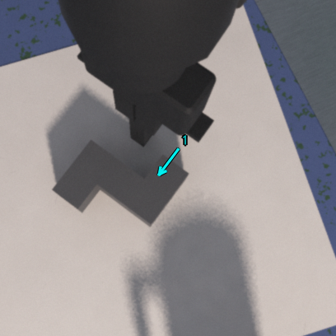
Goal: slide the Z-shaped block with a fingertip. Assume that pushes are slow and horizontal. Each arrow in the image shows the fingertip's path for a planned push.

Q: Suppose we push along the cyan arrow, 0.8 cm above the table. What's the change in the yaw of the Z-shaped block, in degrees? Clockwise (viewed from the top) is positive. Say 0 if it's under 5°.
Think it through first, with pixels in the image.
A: The push goes from (178, 149) to (159, 174).
In the image, it goes mostly down.
The center of mass is at (121, 184).
The push's line passes right of the center of mass.
Pushing down, right of the center of mass, turns it clockwise.
Answer: 9
